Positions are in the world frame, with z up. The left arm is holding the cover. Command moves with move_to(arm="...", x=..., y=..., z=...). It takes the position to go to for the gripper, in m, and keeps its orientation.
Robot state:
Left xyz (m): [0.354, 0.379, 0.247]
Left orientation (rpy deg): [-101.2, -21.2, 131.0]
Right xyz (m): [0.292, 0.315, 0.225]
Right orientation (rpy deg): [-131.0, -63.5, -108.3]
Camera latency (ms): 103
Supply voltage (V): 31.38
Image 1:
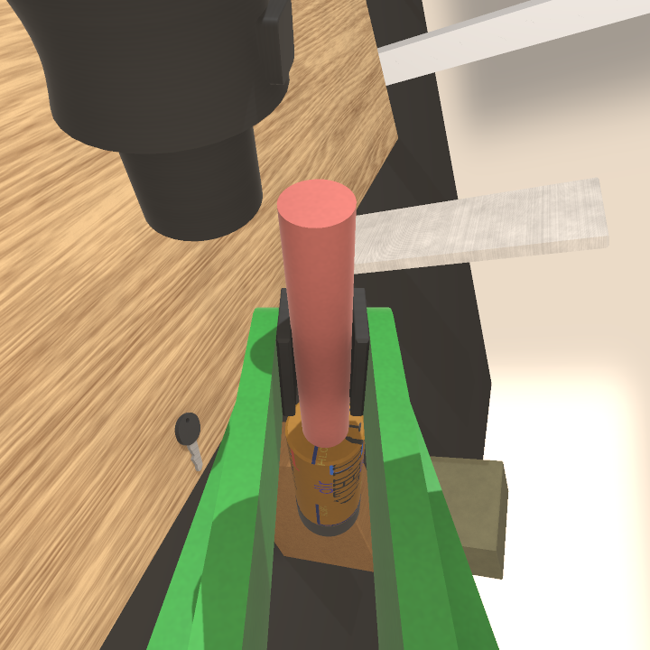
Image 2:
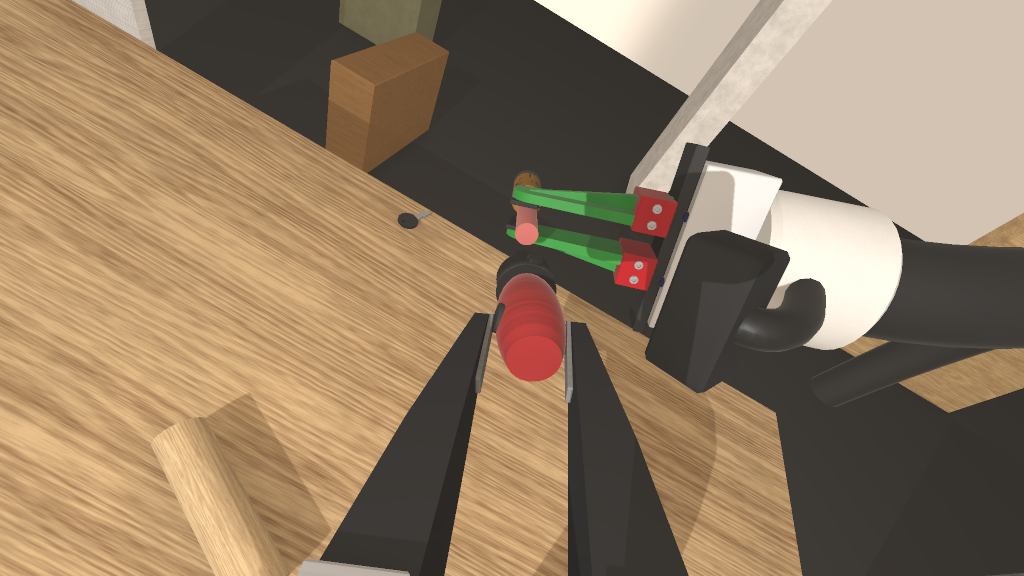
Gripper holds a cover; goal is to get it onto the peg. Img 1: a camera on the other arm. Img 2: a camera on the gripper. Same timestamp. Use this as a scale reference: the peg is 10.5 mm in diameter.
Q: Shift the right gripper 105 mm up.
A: move_to(arm="right", x=0.292, y=0.315, z=0.330)
